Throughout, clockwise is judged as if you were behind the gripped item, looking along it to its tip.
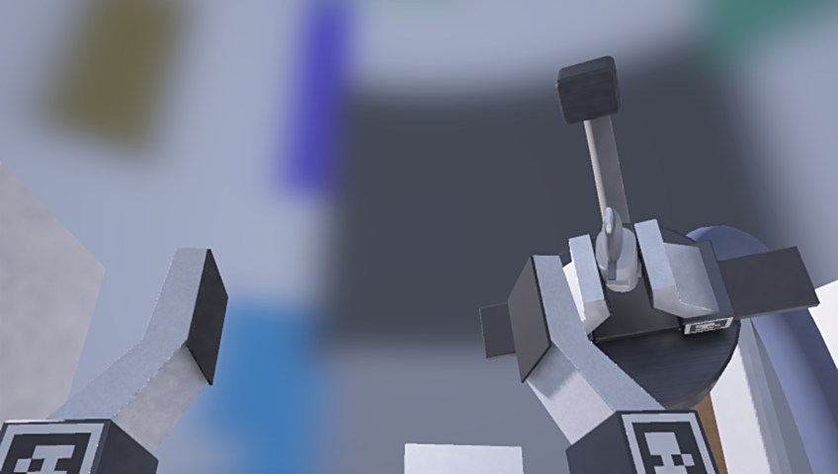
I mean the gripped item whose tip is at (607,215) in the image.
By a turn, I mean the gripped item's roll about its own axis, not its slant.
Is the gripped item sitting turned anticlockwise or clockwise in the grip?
anticlockwise
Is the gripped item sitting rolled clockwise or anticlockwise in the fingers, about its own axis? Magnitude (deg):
15° anticlockwise
